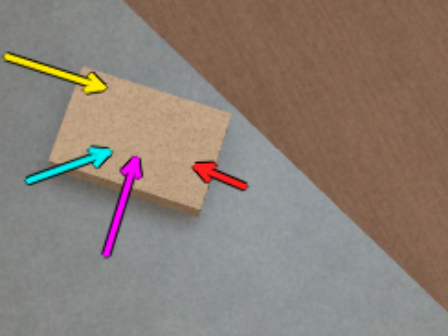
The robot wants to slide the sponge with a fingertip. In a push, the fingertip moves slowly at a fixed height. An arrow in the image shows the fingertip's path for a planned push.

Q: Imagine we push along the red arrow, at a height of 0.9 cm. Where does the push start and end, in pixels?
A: From (244, 186) to (196, 166)

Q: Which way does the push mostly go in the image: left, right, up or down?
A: left

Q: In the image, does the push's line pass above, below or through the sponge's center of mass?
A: Through it

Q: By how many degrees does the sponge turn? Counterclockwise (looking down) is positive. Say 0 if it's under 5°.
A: 0
